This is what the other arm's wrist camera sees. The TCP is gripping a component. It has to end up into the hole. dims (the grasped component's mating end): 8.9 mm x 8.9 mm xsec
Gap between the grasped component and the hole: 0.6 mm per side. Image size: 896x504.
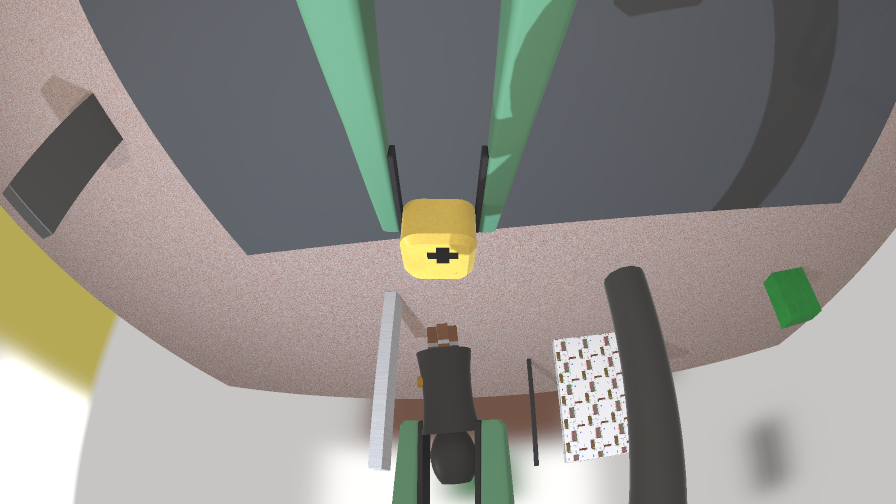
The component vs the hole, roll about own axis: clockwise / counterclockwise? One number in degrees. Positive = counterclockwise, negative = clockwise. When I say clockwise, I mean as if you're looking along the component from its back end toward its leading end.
-2

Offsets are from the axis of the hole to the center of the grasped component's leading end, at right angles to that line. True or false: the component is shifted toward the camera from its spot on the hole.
False

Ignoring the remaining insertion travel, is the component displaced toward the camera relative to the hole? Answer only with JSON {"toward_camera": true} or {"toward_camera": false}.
{"toward_camera": false}

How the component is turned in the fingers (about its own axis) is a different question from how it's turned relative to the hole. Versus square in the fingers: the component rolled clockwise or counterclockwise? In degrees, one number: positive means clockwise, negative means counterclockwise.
+25

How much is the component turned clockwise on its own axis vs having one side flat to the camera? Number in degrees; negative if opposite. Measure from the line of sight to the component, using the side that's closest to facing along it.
+3

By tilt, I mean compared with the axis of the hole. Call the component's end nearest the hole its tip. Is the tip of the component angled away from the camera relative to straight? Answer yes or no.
no

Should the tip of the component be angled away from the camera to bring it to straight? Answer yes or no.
yes
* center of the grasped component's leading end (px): [441, 327]
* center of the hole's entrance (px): [442, 255]
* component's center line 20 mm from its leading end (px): [447, 393]
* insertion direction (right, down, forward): [0.00, -0.86, 0.52]
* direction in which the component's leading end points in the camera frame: [-0.09, -0.88, 0.47]
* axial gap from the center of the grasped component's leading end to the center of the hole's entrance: 22.9 mm
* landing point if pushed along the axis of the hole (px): [442, 261]
